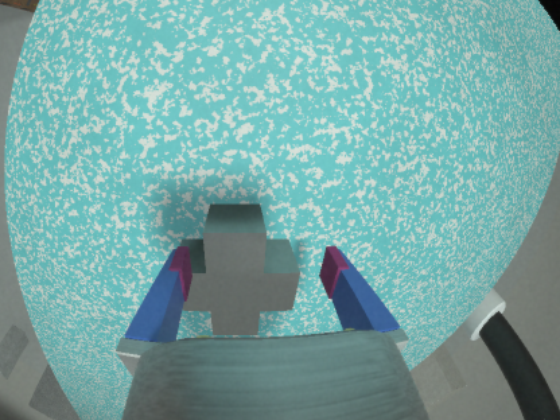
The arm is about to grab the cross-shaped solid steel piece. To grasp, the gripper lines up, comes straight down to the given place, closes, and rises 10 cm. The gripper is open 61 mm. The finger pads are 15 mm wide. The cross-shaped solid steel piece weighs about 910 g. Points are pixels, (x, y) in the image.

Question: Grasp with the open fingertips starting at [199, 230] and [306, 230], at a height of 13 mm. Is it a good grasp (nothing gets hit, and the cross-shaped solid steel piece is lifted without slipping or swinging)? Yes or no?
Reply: No
